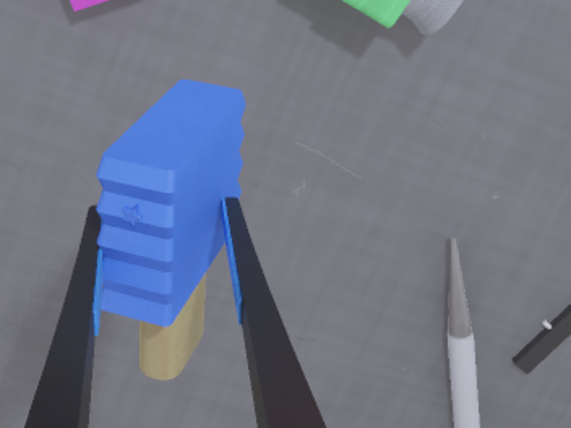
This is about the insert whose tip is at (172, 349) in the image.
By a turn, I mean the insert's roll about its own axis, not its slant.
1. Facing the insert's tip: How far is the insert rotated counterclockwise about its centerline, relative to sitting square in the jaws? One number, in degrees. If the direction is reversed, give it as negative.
+25
